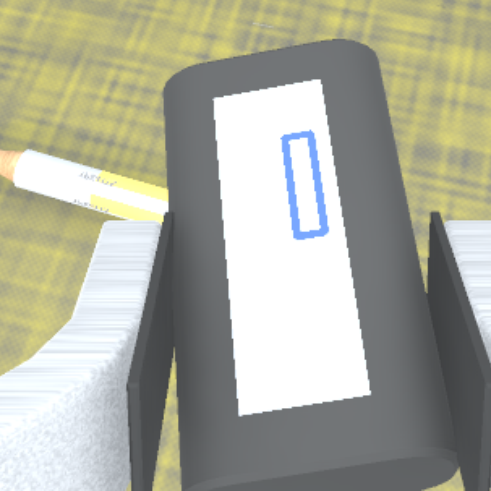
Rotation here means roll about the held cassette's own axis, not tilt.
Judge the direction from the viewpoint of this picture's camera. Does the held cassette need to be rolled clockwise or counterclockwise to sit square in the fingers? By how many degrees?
clockwise, 9.8°
